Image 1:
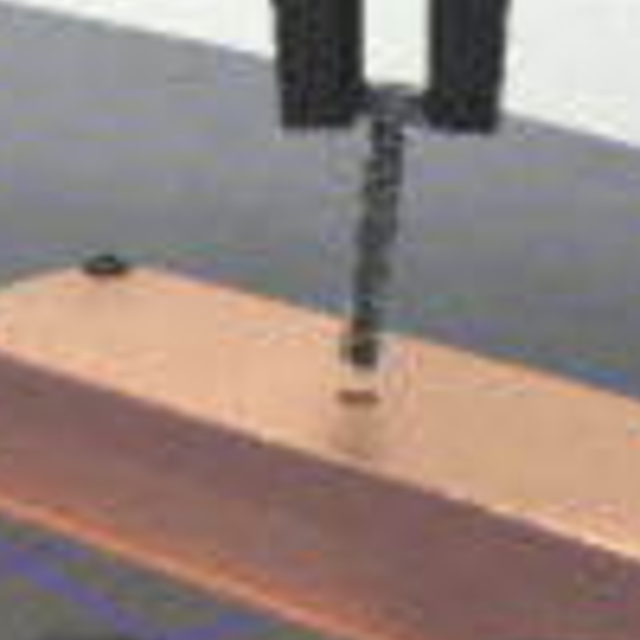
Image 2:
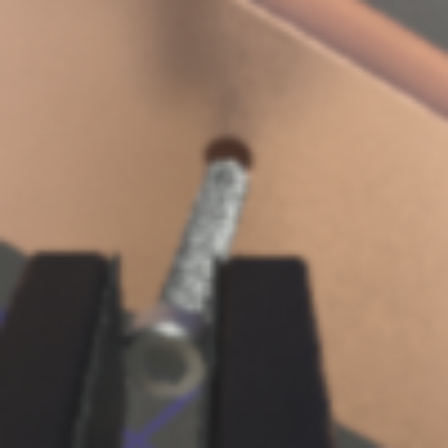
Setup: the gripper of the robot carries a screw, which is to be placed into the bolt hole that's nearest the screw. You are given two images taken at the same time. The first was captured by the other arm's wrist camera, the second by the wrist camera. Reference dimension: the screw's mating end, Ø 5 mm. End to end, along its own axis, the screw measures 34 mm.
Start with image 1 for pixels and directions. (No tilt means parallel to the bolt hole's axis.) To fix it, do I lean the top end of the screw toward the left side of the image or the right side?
Left side
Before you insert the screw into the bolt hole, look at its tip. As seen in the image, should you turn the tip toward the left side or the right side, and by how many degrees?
The right side, 4 degrees
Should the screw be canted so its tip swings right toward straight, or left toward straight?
Right
